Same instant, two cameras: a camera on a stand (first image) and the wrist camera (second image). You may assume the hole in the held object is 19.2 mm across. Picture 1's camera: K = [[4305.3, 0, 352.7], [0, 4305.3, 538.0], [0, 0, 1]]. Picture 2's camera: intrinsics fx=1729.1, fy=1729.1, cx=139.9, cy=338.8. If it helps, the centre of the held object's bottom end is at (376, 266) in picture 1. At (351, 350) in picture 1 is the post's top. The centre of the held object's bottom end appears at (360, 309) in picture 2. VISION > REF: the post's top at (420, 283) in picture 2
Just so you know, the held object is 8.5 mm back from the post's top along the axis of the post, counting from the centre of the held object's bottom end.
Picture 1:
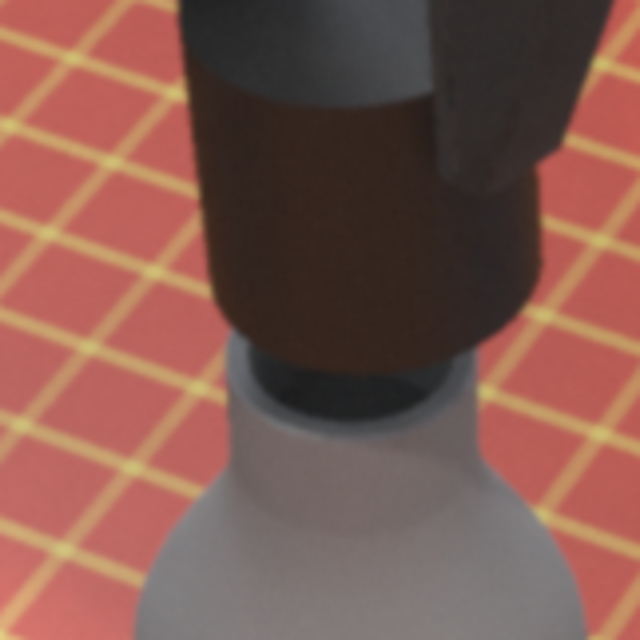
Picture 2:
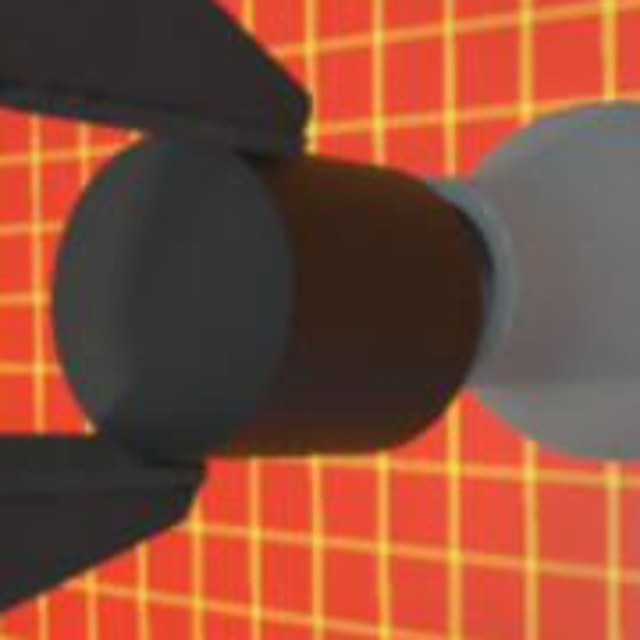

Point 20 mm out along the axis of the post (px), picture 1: (345, 130)
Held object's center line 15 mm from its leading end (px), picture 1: (361, 92)
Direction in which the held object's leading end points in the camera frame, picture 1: [0.07, 0.72, 0.69]
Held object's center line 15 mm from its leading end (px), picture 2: (235, 301)
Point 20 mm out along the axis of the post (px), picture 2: (263, 285)
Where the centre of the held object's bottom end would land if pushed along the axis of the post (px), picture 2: (423, 307)
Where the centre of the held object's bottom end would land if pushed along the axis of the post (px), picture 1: (378, 357)
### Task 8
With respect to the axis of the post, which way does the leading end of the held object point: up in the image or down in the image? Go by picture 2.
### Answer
Down
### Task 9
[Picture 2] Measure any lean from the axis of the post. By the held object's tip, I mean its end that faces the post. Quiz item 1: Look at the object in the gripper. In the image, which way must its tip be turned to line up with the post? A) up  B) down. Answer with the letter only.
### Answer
A
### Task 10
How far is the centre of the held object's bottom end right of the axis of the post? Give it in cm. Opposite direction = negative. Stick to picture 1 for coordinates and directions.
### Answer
0.2
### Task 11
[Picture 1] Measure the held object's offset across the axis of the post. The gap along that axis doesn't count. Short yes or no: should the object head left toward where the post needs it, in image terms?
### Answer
Yes
